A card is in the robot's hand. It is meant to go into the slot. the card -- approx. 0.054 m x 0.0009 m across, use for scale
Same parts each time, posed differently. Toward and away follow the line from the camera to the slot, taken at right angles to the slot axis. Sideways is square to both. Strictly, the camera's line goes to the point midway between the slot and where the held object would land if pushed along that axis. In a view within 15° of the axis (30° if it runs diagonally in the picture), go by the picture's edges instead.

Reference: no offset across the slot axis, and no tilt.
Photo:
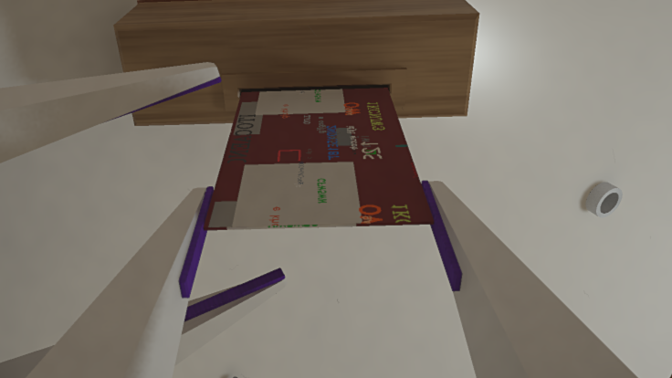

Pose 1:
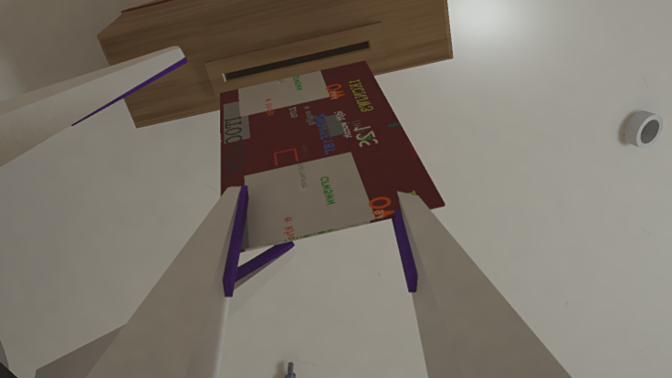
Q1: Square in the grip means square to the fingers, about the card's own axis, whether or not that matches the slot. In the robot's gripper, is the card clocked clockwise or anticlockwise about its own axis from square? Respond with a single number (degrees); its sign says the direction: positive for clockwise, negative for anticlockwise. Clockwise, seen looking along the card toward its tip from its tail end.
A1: -8

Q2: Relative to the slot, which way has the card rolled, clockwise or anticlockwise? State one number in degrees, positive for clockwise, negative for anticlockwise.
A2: 3

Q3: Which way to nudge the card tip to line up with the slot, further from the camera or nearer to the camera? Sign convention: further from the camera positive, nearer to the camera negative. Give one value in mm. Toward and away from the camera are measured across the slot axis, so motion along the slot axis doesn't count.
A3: -2.7

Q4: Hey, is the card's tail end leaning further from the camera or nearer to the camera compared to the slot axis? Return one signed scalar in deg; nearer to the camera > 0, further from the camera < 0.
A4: -4

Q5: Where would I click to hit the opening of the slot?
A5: [295, 61]

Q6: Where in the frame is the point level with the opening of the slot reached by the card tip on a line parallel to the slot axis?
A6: [293, 68]

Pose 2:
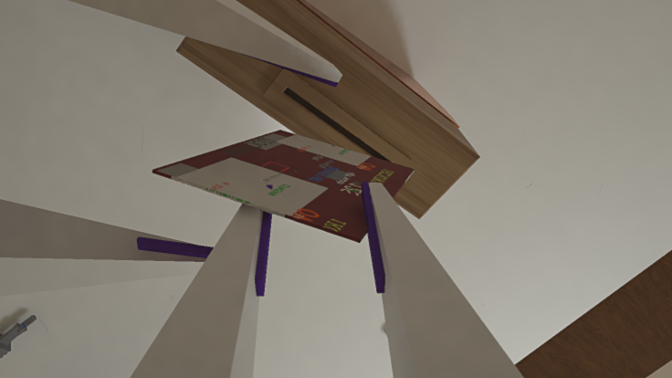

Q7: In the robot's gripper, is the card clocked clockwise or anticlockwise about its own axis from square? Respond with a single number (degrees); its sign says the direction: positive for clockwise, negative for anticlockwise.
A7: 15

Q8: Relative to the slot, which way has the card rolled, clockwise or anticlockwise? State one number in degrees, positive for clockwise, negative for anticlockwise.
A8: -26

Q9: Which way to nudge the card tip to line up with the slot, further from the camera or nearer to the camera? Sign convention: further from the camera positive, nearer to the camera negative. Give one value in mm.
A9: 0.0

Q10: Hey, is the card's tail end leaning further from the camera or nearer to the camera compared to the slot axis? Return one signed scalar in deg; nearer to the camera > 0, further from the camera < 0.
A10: 20

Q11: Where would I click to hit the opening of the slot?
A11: [339, 129]

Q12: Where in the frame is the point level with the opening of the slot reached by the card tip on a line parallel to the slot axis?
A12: [339, 129]

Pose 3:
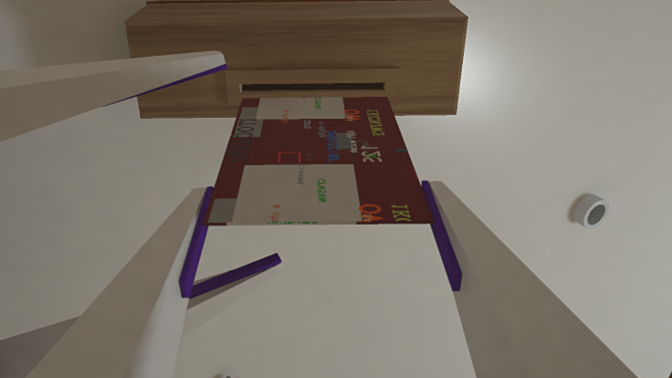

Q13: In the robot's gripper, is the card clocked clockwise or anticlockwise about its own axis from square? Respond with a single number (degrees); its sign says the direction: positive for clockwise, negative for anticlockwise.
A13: 1

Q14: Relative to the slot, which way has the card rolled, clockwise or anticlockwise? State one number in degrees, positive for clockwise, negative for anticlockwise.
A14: 0

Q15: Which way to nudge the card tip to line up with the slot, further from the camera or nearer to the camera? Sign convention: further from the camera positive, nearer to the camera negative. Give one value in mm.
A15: -0.3

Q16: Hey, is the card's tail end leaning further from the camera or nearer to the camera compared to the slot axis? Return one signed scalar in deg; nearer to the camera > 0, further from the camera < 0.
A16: 0

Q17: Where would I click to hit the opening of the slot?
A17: [312, 87]

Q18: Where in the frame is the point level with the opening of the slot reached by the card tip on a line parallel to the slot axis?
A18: [314, 88]

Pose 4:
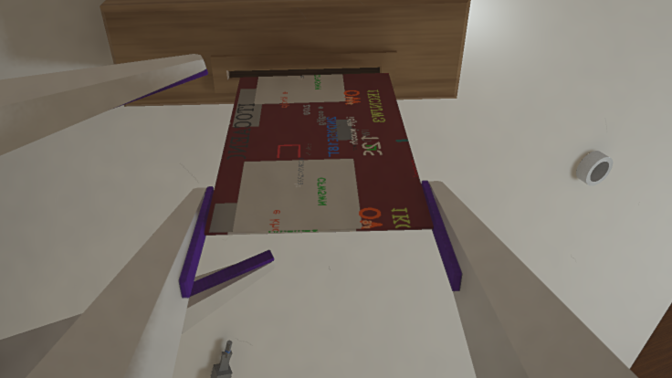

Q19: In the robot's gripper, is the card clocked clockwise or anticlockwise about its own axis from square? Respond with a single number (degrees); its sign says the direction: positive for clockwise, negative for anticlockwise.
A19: 0

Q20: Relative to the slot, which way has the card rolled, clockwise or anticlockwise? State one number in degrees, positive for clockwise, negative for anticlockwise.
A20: 0

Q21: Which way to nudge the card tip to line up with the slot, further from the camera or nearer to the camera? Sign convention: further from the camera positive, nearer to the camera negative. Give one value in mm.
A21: 0.2

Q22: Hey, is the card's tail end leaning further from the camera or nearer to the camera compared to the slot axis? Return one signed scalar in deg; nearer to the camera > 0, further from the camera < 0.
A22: 0

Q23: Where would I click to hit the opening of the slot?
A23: [304, 73]

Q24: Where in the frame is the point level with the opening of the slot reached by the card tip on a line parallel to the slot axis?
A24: [314, 72]

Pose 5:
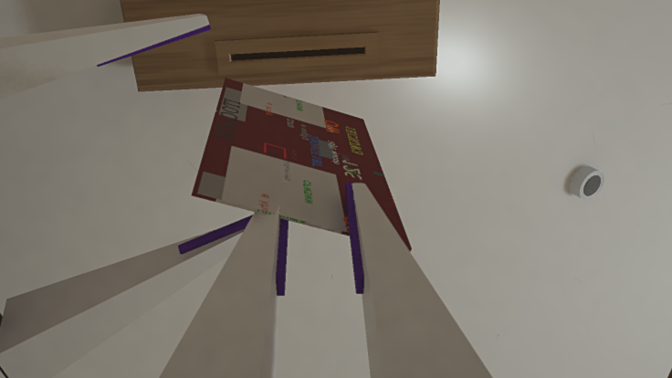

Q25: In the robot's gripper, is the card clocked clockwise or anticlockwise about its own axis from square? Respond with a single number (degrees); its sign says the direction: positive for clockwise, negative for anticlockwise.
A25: 20

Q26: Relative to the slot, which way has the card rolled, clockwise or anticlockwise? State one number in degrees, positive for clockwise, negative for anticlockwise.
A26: 22

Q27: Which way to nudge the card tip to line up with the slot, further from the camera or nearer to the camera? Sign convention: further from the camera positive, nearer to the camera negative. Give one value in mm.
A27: -8.9

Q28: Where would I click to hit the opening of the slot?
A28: [297, 54]

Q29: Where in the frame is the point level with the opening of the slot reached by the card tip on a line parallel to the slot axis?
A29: [297, 75]

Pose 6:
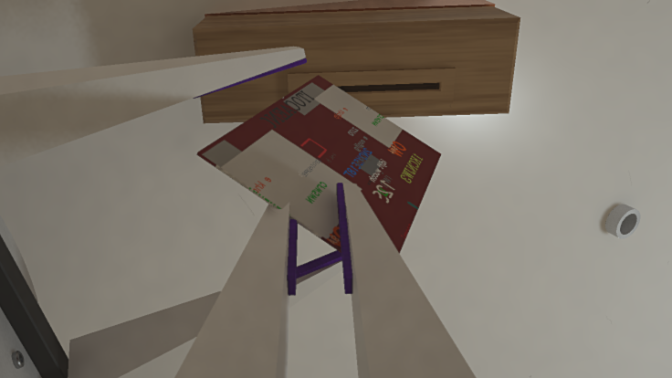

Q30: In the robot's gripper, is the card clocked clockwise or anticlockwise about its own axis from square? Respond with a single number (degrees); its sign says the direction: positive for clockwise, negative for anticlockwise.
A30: 30

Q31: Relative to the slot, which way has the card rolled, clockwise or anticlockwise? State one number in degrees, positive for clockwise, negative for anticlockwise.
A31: 30

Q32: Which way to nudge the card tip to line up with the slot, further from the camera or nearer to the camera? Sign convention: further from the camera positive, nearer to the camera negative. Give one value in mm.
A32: -3.2

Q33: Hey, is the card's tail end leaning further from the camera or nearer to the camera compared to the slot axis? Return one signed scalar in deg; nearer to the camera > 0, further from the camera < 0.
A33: 9

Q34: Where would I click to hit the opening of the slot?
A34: [371, 88]

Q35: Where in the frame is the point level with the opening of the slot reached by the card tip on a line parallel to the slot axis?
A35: [371, 96]

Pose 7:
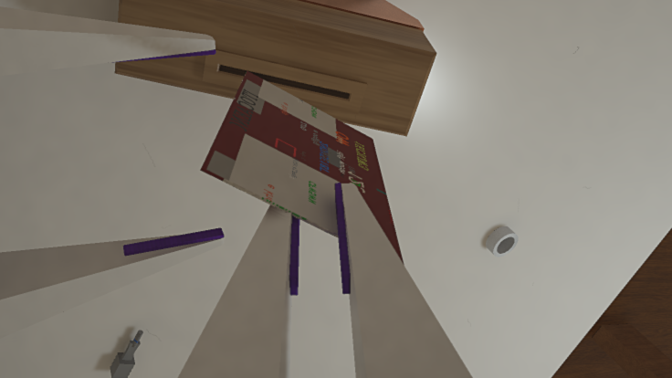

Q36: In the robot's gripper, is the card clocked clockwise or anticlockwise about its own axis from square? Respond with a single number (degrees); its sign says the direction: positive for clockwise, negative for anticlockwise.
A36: 31

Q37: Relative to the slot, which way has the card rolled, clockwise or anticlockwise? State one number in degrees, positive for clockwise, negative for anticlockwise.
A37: 16

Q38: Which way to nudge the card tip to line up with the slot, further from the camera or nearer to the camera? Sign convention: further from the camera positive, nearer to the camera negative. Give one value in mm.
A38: 1.3

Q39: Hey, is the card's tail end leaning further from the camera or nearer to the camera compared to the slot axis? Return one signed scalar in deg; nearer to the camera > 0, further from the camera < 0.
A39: 5

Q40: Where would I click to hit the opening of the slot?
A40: [285, 82]

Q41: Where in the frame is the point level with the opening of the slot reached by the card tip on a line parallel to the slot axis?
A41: [310, 81]
